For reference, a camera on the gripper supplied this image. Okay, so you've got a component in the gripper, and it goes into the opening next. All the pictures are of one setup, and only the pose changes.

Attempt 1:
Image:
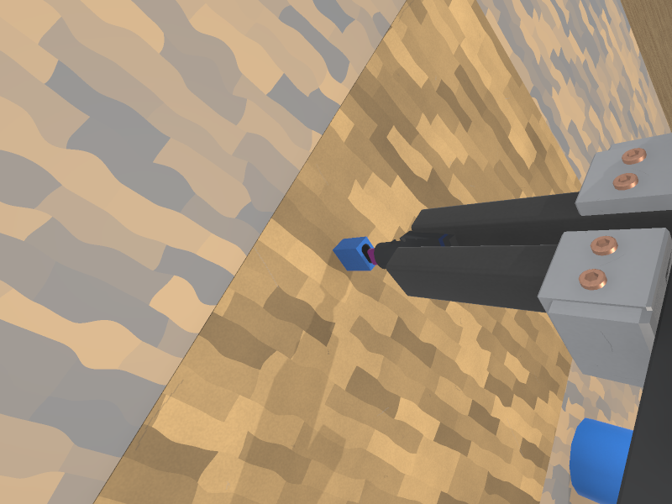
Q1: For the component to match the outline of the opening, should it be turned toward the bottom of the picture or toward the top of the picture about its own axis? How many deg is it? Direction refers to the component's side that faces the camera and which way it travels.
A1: Down, 13 degrees
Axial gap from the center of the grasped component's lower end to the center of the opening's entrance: 2 mm

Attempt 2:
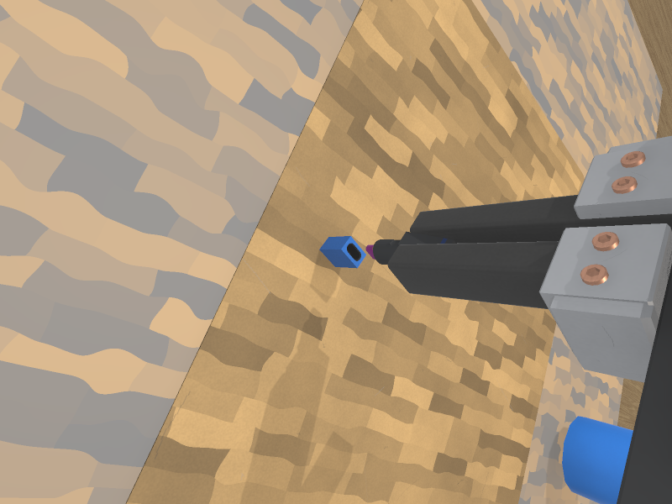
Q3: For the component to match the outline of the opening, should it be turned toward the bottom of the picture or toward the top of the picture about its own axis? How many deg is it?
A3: 0 degrees
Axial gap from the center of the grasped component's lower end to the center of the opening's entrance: 10 mm

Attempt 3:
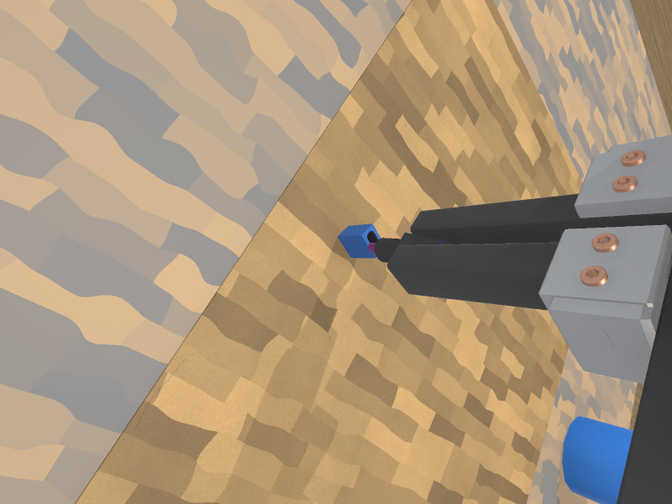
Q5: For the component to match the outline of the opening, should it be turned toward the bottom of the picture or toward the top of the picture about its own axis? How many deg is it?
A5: Up, 16 degrees
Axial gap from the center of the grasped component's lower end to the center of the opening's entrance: 1 mm

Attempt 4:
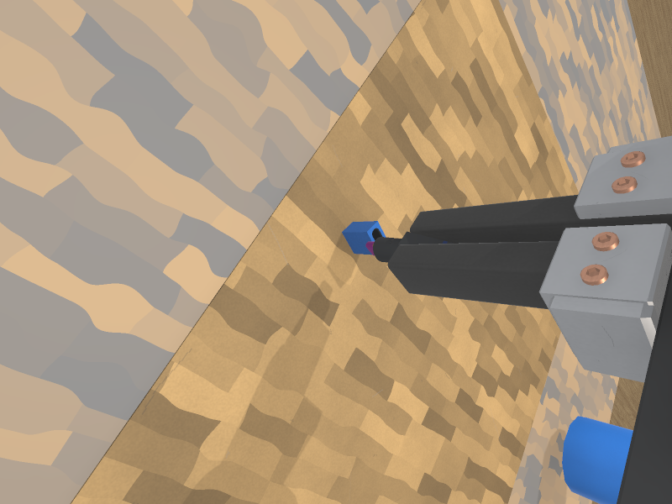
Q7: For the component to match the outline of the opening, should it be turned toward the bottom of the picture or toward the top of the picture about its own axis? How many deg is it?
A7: Up, 11 degrees
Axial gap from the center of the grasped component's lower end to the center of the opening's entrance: 1 mm

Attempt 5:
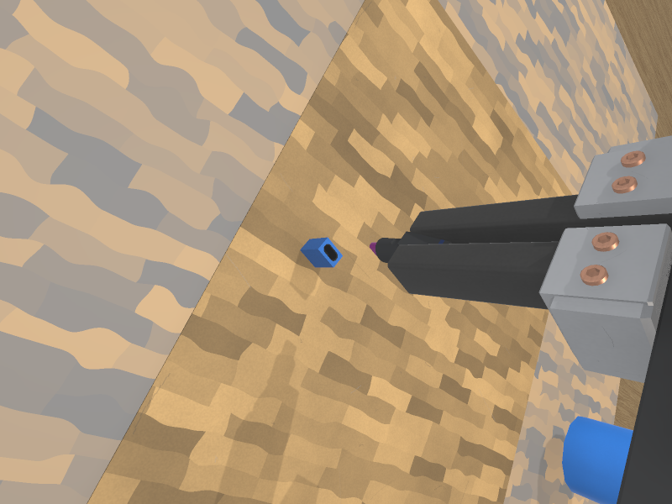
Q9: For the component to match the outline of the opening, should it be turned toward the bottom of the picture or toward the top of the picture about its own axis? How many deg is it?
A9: Up, 3 degrees
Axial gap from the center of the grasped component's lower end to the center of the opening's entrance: 24 mm

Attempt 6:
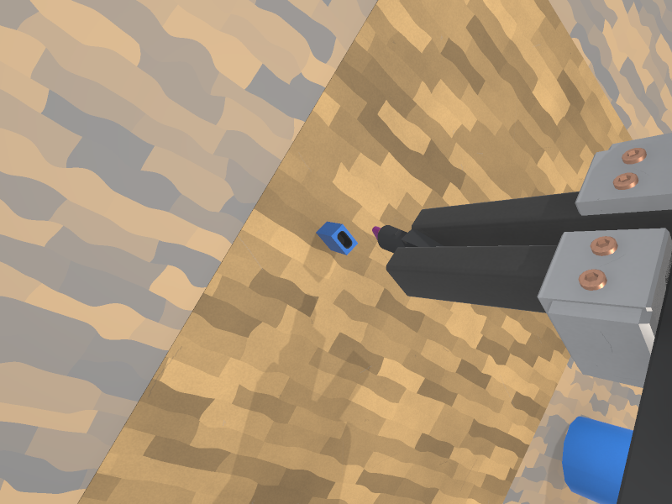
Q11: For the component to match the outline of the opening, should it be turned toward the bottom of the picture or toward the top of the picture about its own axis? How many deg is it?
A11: Down, 3 degrees
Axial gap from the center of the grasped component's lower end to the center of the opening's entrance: 17 mm

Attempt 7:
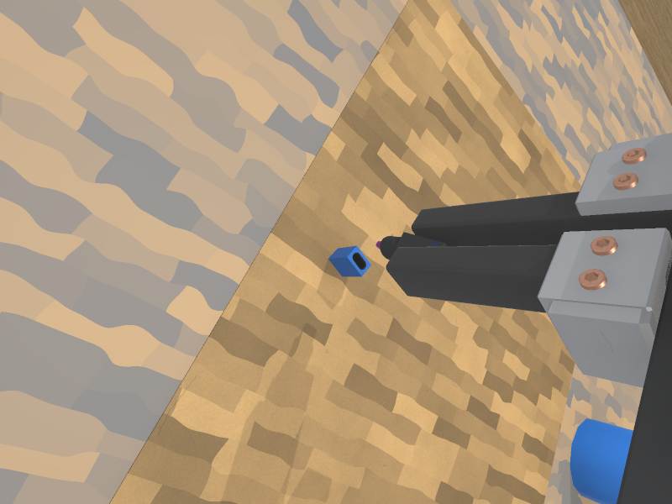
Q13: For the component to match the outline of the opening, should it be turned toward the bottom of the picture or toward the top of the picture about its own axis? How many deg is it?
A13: Up, 17 degrees
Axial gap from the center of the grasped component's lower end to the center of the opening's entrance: 17 mm

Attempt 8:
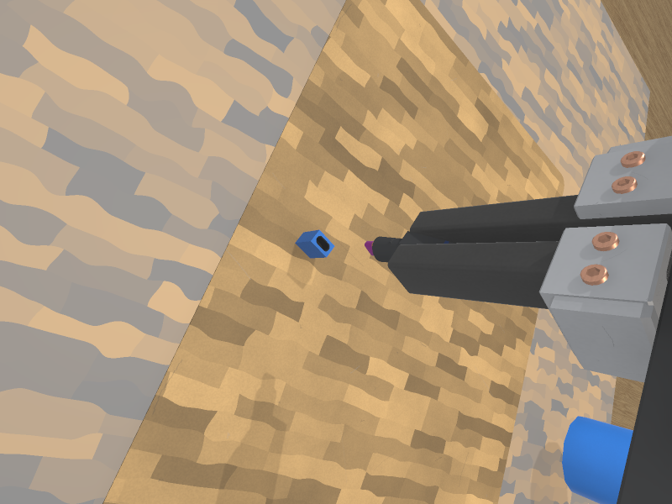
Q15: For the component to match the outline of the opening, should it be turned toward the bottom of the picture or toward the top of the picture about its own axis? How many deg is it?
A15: Down, 1 degree
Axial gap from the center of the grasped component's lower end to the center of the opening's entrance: 37 mm
